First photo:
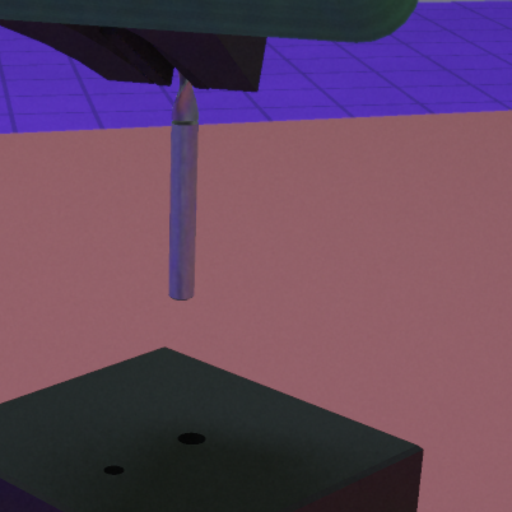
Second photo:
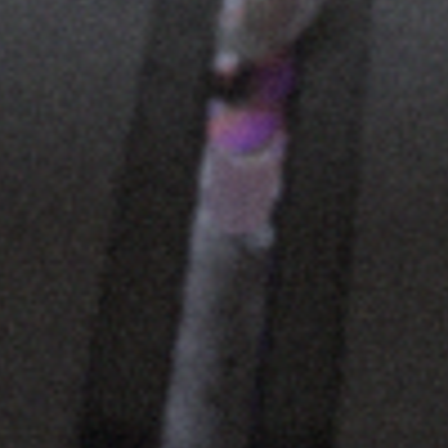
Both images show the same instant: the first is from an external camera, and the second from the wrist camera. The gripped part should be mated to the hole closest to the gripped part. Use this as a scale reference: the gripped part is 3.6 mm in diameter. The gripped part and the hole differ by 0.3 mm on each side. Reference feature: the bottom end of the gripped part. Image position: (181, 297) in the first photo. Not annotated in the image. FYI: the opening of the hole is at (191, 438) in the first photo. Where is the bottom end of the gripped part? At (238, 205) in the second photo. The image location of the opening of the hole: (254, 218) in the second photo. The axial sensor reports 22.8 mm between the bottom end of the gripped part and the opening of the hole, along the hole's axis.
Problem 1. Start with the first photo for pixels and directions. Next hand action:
Shift the gripped part 2.0 mm right and 2.3 mm farther from the camera. Then push it straight in.
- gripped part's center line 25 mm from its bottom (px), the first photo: (184, 116)
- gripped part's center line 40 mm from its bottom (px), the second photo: (259, 48)
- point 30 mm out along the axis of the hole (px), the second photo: (270, 137)
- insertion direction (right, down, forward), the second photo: [-0.13, 0.19, 0.97]
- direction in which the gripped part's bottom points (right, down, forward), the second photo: [-0.13, 0.18, 0.98]
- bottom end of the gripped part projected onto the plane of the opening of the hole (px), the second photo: (231, 255)
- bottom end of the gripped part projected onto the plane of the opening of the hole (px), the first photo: (177, 444)
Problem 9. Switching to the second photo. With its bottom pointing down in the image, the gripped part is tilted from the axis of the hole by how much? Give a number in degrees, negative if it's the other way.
0
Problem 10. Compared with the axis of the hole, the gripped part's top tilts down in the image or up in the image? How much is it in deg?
0°
